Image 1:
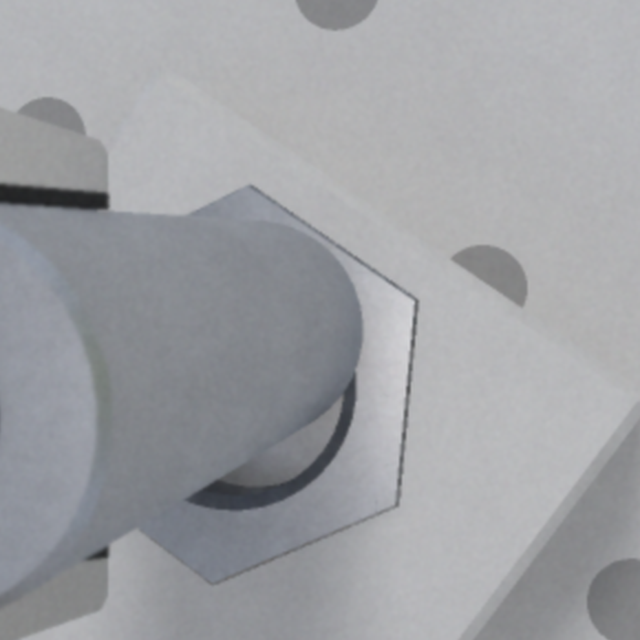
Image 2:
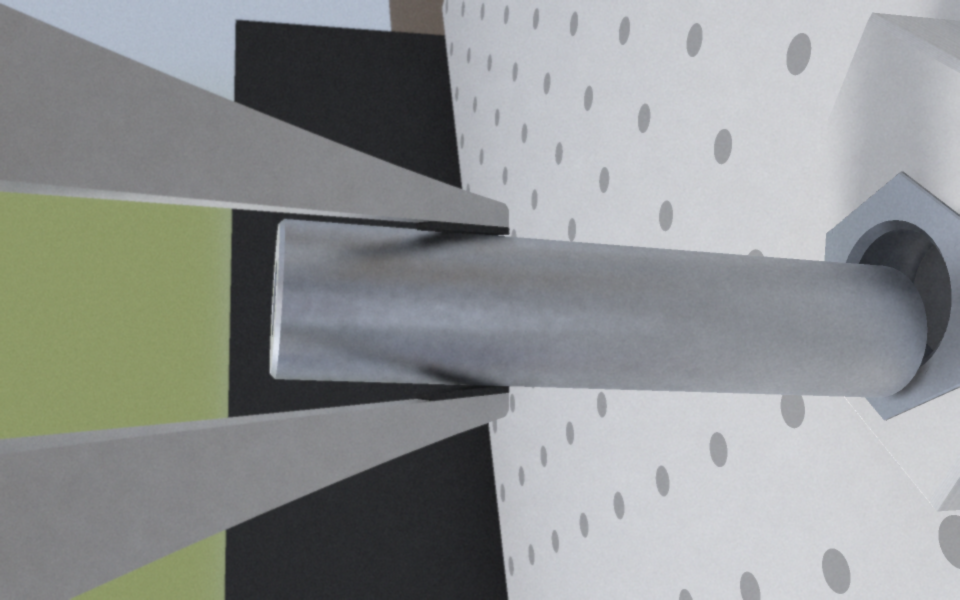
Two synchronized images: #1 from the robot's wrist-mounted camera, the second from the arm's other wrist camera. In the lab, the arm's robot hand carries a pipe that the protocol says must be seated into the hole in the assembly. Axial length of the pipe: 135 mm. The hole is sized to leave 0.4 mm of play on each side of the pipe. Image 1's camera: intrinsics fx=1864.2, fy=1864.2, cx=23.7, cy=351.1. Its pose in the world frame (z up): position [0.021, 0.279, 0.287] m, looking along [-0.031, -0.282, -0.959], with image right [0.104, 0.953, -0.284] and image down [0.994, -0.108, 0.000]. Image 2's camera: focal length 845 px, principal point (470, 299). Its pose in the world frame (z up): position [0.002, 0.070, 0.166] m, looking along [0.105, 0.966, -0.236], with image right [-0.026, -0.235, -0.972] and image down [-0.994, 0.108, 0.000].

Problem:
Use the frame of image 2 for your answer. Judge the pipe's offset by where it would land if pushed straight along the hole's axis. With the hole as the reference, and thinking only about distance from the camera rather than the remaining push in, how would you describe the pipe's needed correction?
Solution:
Closer to the camera

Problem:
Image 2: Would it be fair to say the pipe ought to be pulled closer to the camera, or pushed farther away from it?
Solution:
pulled

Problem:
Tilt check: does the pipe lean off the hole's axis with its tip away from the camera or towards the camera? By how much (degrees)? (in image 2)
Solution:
away, 1.0 deg

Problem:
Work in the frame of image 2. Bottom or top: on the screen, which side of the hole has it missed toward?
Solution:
bottom

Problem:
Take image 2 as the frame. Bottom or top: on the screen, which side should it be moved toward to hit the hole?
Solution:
top

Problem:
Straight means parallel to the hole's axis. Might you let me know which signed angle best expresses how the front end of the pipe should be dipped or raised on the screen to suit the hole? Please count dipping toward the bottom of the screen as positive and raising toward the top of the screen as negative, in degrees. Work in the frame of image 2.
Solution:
-3.2°
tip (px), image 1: (253, 329)
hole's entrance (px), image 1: (230, 385)
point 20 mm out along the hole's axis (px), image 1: (203, 388)
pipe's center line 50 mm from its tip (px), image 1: (172, 349)
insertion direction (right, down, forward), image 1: [0.28, 0.00, 0.96]
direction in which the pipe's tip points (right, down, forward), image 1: [0.30, -0.06, 0.95]
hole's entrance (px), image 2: (890, 297)
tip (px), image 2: (876, 331)
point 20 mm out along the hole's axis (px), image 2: (813, 297)
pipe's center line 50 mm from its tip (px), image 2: (679, 320)
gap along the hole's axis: 0.0010 m
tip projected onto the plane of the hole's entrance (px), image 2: (880, 331)
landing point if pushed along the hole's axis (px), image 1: (254, 329)

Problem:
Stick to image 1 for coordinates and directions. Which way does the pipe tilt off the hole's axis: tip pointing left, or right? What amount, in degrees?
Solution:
right, 1.0 deg
